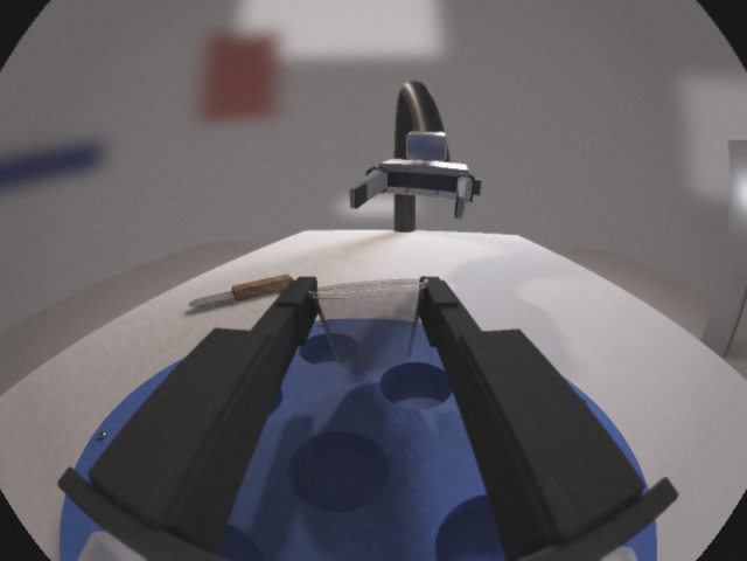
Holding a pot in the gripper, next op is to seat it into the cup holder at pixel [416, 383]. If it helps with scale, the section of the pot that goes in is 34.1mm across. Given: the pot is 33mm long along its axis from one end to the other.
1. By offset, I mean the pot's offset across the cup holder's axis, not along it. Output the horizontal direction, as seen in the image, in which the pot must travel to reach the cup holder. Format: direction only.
right

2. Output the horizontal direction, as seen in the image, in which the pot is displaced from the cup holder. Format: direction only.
left

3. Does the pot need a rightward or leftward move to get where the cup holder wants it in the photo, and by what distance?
Rightward, 20.6 mm

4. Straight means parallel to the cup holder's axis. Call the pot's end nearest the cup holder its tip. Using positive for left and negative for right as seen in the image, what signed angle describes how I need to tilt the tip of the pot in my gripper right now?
5°

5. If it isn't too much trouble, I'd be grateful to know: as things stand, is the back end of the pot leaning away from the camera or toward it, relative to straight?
Away

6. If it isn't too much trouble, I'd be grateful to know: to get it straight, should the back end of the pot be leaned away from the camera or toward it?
Toward

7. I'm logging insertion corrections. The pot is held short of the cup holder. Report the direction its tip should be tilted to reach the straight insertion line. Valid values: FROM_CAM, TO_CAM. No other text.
FROM_CAM
